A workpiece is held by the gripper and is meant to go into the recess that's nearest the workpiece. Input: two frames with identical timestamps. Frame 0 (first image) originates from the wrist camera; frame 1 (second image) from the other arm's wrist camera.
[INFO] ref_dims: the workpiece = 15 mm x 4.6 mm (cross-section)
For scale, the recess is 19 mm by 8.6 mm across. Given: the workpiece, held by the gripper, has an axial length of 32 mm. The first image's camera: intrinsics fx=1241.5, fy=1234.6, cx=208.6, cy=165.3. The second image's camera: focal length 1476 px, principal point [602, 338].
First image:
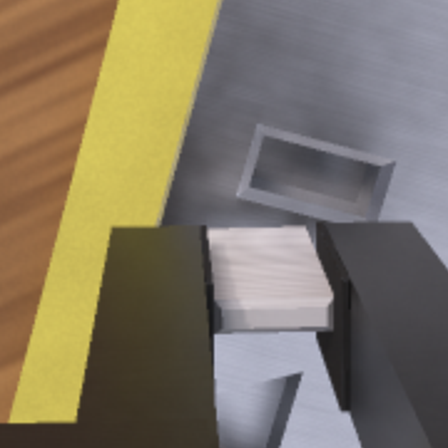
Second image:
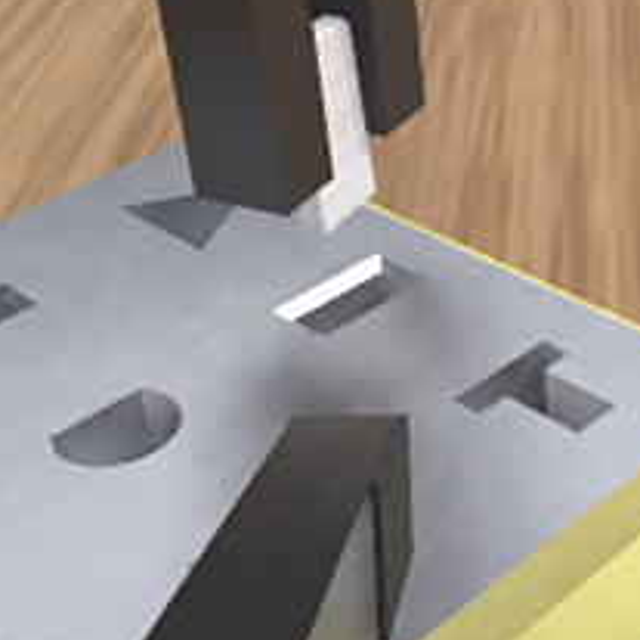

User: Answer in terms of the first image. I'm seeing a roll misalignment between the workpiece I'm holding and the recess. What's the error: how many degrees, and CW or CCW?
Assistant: 16° CCW
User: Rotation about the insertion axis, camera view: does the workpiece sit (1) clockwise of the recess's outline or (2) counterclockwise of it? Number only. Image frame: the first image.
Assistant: 2
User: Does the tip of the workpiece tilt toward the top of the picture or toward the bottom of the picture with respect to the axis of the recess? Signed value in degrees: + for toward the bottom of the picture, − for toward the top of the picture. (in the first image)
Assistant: -2
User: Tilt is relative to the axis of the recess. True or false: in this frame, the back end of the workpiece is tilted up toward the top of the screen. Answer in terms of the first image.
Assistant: False
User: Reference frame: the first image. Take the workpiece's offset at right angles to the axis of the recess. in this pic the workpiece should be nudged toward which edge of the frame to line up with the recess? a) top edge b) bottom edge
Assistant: a
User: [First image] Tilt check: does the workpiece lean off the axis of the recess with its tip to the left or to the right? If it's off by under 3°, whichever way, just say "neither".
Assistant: neither
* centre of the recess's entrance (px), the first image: [316, 178]
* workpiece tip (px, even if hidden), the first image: [254, 240]
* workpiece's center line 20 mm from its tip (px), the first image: [266, 284]
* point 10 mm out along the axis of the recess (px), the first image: [324, 193]
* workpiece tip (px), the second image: [340, 215]
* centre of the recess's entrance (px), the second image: [352, 294]
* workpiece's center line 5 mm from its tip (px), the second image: [336, 188]
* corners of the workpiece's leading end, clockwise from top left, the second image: [312, 232], [355, 196], [368, 198], [326, 235]
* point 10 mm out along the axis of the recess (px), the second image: [344, 241]
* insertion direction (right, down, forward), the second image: [0.02, 0.83, 0.56]
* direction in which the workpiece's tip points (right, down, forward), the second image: [0.06, 0.83, 0.56]
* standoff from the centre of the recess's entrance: 7.8 mm
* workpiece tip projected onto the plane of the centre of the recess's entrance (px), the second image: [346, 255]
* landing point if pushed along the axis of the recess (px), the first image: [251, 227]
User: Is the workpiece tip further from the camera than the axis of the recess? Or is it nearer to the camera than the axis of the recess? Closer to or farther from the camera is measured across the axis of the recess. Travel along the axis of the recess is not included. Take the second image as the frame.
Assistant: further
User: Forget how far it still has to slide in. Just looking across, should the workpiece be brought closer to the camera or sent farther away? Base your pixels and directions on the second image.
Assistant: closer
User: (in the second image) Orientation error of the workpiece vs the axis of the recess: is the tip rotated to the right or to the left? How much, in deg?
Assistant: 2° right
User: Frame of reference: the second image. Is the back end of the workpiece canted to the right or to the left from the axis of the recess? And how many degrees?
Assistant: 2° left
